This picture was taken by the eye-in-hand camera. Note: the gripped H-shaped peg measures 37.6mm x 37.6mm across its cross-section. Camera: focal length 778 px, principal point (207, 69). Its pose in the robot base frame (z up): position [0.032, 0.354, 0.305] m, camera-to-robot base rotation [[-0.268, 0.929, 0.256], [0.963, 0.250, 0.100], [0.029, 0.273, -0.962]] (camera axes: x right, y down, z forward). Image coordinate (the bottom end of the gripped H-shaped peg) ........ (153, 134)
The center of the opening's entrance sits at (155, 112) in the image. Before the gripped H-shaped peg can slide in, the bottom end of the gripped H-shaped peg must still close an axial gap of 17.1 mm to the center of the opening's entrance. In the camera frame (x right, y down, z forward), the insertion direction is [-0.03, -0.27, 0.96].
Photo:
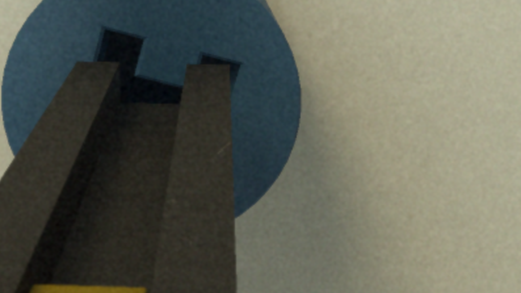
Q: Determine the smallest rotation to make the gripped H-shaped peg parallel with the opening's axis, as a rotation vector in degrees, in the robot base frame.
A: [-2, -1, 0]
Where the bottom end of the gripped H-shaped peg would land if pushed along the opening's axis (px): (155, 112)

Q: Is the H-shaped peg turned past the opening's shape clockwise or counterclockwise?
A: counterclockwise

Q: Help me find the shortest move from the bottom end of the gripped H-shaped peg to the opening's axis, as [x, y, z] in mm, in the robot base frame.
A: [0.0, 0.0, 0.0]

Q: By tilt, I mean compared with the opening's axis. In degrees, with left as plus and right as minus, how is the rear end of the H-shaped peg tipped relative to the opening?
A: +3°

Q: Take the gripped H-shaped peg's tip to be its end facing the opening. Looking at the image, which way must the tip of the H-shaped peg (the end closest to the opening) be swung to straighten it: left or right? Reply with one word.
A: left
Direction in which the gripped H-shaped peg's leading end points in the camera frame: [0.02, -0.28, 0.96]
